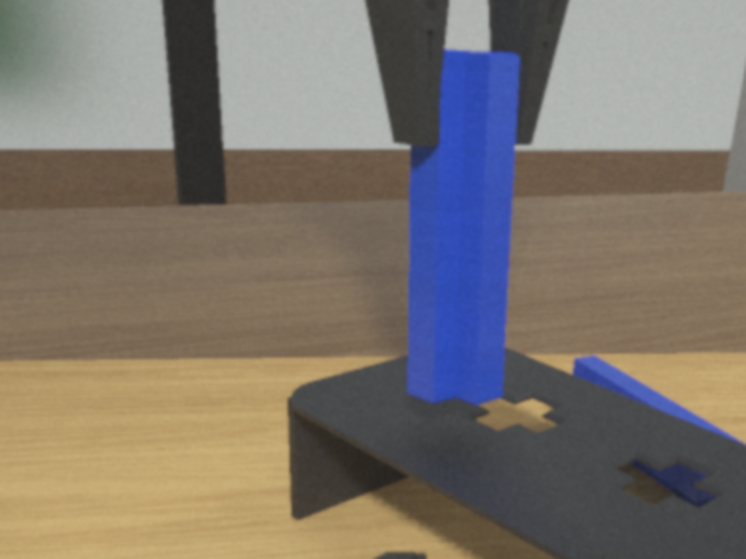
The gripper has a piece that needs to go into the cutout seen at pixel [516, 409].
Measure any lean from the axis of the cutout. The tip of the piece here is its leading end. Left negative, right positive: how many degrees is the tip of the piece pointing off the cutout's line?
2°
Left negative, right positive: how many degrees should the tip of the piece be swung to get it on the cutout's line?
-2°
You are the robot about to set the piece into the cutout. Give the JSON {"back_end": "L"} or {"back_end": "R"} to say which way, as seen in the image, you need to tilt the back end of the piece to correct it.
{"back_end": "R"}
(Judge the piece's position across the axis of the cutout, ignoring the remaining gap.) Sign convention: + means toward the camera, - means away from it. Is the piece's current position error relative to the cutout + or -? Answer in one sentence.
The error is +.
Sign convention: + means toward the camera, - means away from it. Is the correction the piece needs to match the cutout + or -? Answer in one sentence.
The correction is -.
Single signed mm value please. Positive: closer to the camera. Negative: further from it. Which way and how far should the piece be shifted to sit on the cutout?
-11
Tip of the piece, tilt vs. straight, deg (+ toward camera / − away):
5°
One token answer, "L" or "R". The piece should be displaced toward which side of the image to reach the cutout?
R
